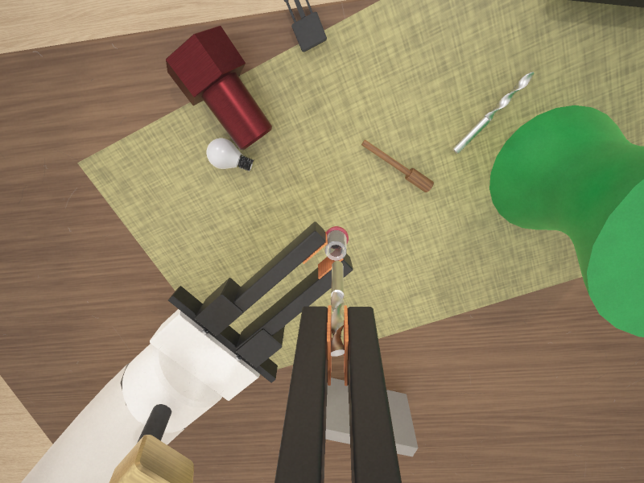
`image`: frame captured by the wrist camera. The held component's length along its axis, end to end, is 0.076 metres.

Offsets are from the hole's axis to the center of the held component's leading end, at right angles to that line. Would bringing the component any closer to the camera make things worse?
Yes
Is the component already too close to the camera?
Yes
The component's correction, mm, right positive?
-1.7 mm
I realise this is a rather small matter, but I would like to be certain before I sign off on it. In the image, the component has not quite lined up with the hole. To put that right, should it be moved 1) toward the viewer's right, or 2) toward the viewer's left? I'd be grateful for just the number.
2
